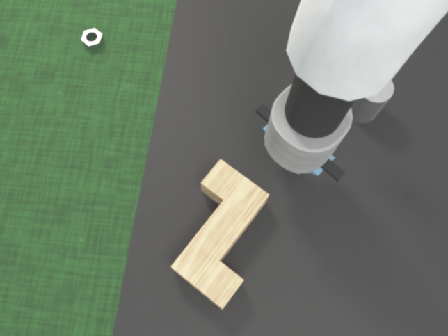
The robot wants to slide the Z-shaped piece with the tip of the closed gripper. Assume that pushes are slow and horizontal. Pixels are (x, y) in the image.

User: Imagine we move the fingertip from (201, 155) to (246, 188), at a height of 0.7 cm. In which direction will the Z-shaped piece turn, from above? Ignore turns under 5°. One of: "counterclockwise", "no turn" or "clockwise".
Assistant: clockwise

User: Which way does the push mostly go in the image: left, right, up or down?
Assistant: right
